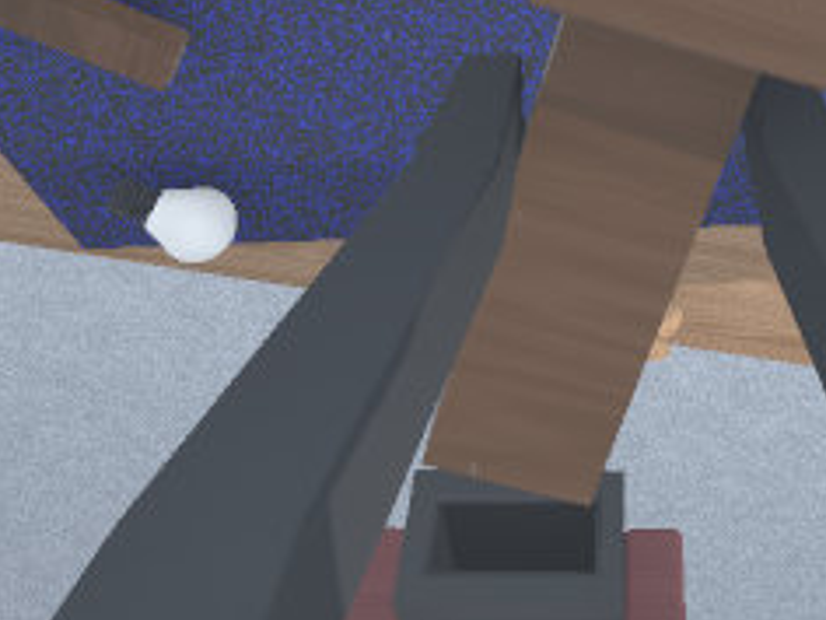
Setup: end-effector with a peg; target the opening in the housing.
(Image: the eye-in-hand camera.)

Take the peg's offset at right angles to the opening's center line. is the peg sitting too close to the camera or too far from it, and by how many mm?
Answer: too far from the camera, 2.2 mm

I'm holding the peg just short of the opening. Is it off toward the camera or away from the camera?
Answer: It's off away from the camera.

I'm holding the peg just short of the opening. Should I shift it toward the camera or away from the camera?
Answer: I should shift it toward the camera.

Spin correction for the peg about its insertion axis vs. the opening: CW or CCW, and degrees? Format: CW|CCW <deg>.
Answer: CCW 3

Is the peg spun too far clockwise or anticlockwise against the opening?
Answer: clockwise

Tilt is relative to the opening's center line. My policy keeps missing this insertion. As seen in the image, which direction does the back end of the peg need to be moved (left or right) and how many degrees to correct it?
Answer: Left, 21 degrees

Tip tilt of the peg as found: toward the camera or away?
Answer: As found, the tip is tilted 14° toward the camera.

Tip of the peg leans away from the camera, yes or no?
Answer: No

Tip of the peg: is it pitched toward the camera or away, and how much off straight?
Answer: Toward, 14°
